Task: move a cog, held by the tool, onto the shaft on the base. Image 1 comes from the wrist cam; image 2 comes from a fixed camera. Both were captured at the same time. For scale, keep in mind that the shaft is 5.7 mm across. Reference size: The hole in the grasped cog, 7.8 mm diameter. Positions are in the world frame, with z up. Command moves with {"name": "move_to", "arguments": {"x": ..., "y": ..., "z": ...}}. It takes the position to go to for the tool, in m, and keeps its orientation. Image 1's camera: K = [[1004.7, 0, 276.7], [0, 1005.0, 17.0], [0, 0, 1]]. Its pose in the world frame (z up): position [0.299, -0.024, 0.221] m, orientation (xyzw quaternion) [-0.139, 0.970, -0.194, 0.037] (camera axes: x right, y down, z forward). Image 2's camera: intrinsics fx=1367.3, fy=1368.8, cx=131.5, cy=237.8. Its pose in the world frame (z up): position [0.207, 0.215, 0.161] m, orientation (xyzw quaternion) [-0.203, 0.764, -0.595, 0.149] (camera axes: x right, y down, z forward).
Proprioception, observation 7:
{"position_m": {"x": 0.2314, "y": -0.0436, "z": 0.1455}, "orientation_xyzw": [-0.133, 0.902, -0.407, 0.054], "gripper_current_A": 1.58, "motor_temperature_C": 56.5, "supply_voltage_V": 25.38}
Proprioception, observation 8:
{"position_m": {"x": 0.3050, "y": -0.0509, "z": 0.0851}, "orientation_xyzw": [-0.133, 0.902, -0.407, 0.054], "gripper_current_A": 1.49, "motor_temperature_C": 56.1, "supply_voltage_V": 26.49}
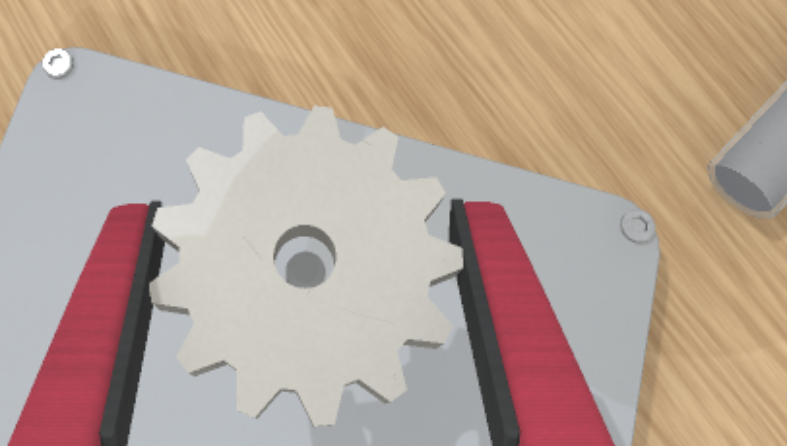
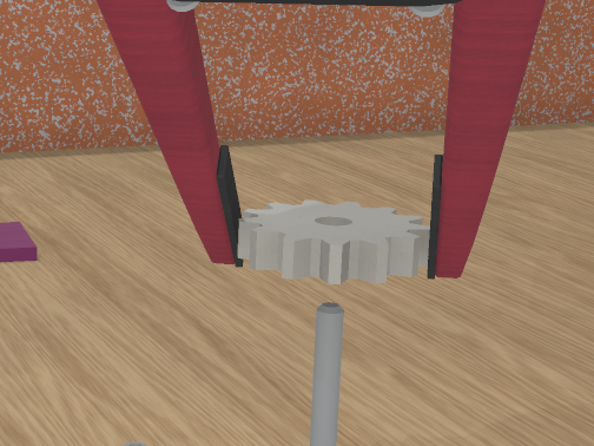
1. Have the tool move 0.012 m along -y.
{"name": "move_to", "arguments": {"x": 0.3050, "y": -0.0629, "z": 0.0851}}
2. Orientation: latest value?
[-0.133, 0.902, -0.407, 0.054]
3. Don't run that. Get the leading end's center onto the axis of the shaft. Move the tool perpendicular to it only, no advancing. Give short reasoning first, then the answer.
Now at {"x": 0.3050, "y": -0.0509, "z": 0.0851}
Move by {"x": 0.0001, "y": -0.0011, "z": 0.0000}
x: 0.3050 + 0.0001 = 0.3051
y: -0.0509 - 0.0011 = -0.0520
z: 0.0851 + 0.0000 = 0.0851
Answer: {"name": "move_to", "arguments": {"x": 0.3051, "y": -0.0520, "z": 0.0851}}
